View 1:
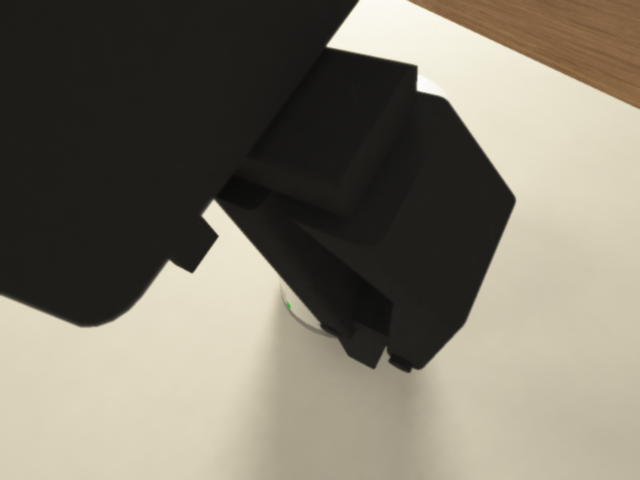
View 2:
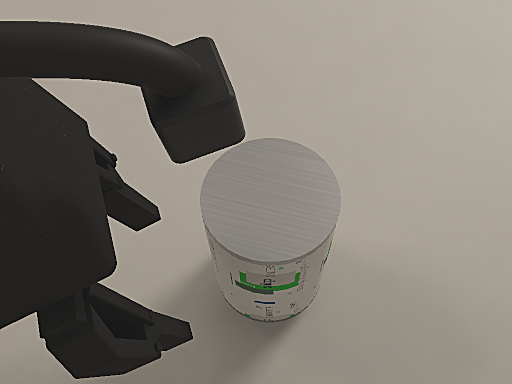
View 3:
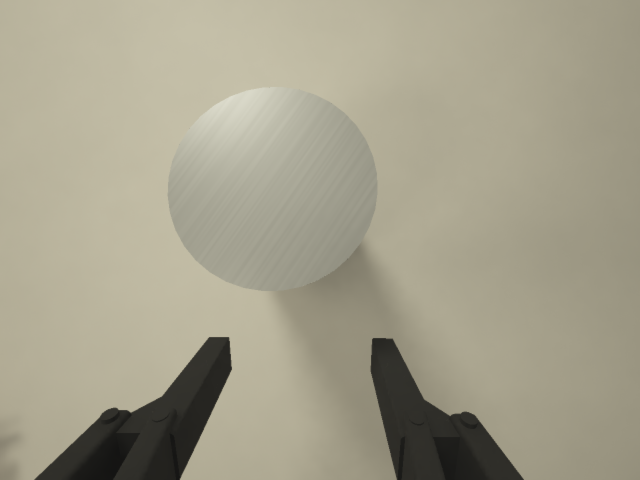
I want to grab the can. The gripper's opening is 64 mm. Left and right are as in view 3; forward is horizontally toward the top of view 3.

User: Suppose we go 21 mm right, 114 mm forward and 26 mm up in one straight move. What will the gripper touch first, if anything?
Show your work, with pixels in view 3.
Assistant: Path of the gripper's tip: [300, 354] to [350, 85]
Height above the table: 72 mm to 98 mm
After 30 mm, a finger hits the can at [238, 273].
Answer: The can
